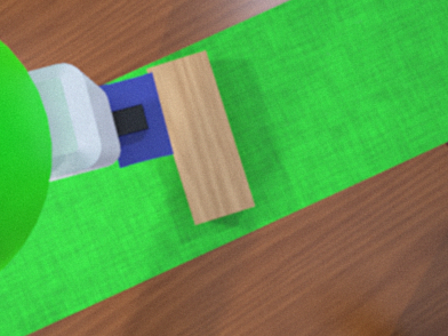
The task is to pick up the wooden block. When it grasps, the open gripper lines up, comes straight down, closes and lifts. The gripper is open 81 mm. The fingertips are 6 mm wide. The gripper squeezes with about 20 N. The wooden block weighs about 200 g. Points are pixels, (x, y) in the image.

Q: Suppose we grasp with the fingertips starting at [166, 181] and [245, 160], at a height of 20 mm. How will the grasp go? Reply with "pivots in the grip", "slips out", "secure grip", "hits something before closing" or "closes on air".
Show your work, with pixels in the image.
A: Way in: clear.
The fingers overlap it by 18 mm from their tips.
Width at the pads: 58 mm
Once gripped, the pads press on it head-on.
Weight: about 200 g
Center of mass: [199, 138], 33 mm horizontally from the middle of where it's gripped
The pads can hold that.
Answer: secure grip
